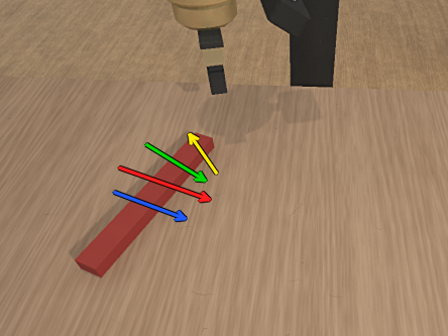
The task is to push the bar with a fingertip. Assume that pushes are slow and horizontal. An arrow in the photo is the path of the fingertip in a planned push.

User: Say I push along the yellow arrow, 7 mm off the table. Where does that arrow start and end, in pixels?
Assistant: From (216, 172) to (189, 134)

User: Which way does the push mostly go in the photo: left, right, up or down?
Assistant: up

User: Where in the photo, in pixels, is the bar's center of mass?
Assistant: (154, 195)

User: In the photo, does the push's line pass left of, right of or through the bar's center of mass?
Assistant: Right of it

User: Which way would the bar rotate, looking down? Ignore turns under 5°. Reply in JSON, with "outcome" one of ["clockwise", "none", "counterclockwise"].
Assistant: {"outcome": "counterclockwise"}
